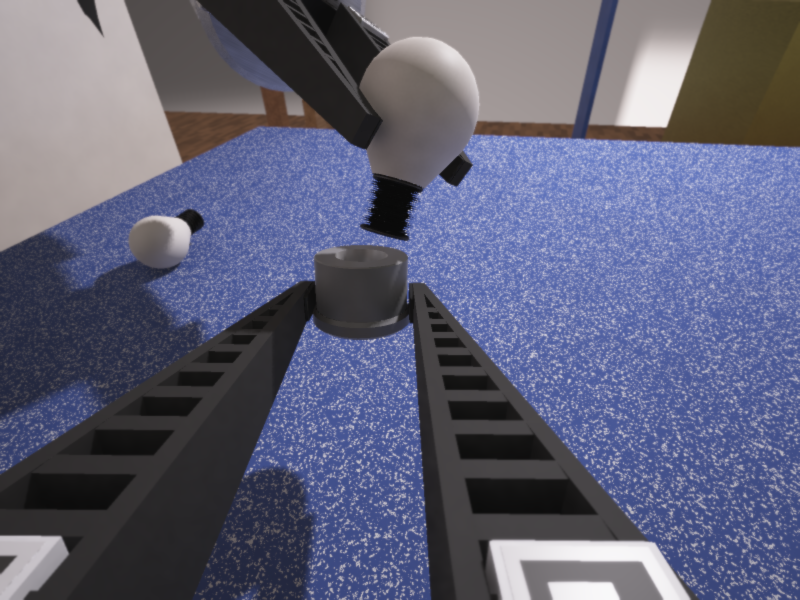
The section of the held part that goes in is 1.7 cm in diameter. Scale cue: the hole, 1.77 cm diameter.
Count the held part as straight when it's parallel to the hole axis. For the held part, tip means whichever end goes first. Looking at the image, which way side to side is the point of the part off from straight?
Left
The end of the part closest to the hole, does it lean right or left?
It leans left.
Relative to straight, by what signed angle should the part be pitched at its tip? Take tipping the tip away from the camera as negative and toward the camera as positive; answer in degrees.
-7°
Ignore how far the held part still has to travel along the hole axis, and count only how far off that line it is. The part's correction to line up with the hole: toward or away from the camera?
Away
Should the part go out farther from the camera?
Yes
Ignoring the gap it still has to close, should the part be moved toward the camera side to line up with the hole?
No
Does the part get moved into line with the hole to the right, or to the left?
left
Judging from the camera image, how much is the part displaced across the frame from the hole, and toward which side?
7.5 mm toward the right
